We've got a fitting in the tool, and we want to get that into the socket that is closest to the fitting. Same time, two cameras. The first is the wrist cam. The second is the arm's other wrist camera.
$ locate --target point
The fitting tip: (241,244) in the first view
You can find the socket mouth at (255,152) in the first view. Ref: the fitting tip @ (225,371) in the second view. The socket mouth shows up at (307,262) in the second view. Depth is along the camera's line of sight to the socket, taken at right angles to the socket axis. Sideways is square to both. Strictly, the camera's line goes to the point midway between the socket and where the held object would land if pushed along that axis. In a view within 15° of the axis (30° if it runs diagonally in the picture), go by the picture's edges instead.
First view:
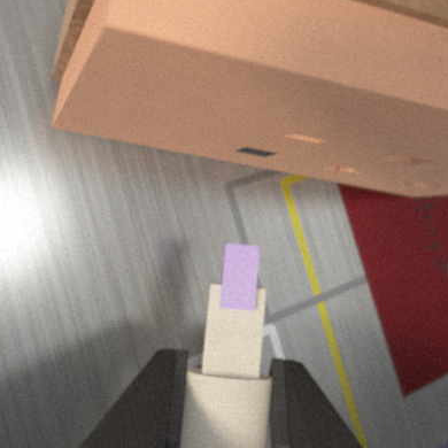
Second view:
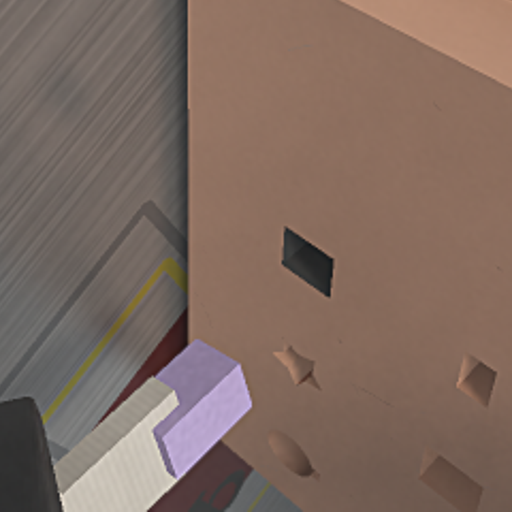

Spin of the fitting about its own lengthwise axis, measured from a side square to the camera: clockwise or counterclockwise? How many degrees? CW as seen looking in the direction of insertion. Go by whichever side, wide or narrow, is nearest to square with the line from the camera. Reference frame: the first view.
clockwise, 5 degrees

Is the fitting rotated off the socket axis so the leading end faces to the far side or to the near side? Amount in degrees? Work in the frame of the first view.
near side, 1 degree

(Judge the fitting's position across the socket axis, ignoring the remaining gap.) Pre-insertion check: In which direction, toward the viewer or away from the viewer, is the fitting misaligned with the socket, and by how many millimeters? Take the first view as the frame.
Toward the viewer, 3.3 mm

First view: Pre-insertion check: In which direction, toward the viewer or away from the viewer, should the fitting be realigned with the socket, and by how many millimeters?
Away from the viewer, 3.3 mm

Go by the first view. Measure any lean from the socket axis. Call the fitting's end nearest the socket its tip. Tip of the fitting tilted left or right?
Left

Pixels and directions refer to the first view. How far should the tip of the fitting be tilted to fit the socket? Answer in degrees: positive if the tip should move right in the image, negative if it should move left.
+2°

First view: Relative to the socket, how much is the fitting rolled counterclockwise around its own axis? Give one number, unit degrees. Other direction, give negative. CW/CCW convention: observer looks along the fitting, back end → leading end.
16

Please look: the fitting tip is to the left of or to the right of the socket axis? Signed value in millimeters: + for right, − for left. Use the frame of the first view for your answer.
-0.3
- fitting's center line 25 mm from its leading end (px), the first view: (224,430)
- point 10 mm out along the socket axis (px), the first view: (247,216)
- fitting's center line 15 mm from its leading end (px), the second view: (91,498)
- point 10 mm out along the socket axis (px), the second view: (233,328)
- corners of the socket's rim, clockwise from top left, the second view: (284,225), (334,259), (329,298), (281,264)
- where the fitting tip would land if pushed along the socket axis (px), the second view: (335,269)
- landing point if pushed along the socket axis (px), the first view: (254,148)
